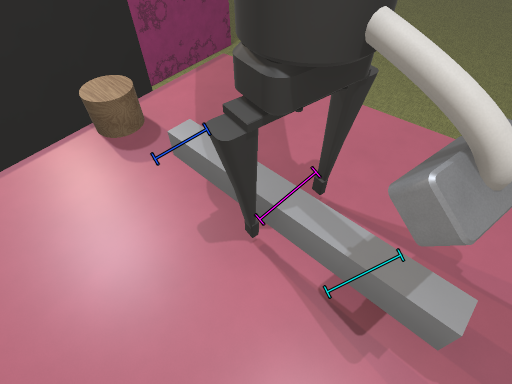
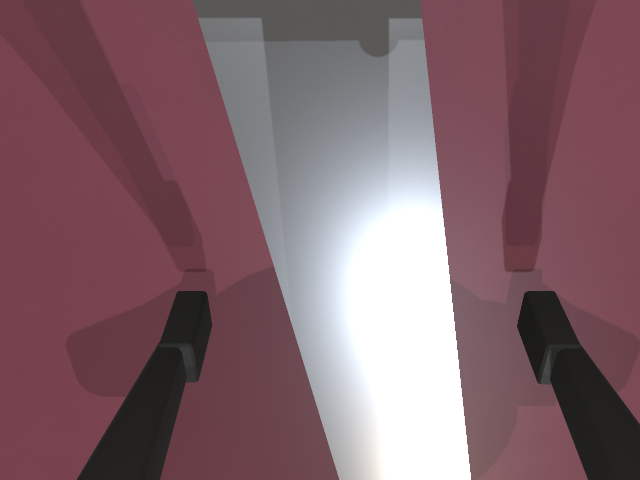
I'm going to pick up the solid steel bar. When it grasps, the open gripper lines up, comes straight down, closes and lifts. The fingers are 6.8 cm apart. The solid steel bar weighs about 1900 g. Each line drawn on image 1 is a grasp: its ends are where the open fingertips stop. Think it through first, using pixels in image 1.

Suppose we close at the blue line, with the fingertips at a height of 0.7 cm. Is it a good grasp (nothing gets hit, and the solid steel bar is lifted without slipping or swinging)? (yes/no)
Open fingertips: (155, 158) and (206, 129)
Way in: clear.
The fingers overlap it by 2.4 cm from their tips.
Width at the pads: 2.8 cm
Once gripped, the pads press on it head-on.
Weight: about 1900 g
Center of mass: (285, 208), 13.9 cm horizontally from the middle of where it's gripped
That's more twist than the pads can resist.
Answer: no
